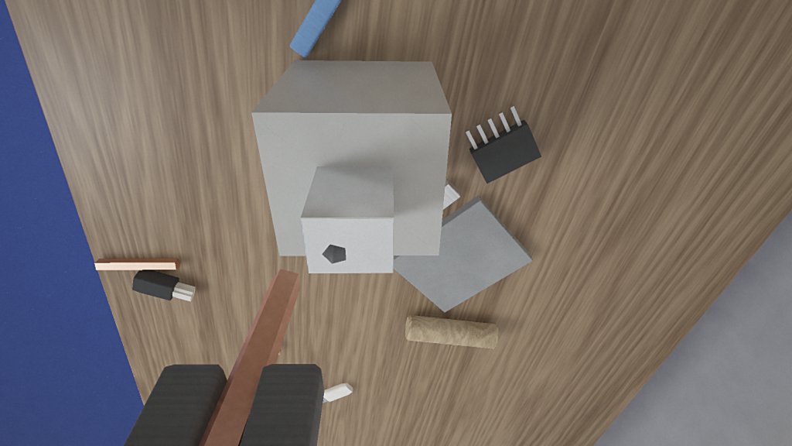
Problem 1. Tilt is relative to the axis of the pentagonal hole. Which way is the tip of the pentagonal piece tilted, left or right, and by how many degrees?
Right, 2 degrees
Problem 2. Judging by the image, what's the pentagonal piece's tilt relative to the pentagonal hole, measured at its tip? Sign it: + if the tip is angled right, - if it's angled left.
2°
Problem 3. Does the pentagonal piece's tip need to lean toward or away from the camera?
It needs to lean toward the camera.
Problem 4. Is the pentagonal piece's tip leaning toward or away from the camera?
It's leaning away from the camera.
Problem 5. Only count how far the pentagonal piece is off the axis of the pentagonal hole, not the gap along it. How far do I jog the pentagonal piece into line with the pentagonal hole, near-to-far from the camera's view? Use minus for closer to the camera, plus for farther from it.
+7.0 mm
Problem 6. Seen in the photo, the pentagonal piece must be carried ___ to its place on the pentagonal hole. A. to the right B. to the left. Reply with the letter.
A
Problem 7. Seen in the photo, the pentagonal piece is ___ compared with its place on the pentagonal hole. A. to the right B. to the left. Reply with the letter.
B
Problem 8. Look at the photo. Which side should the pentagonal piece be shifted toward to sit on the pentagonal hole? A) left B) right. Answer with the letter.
B
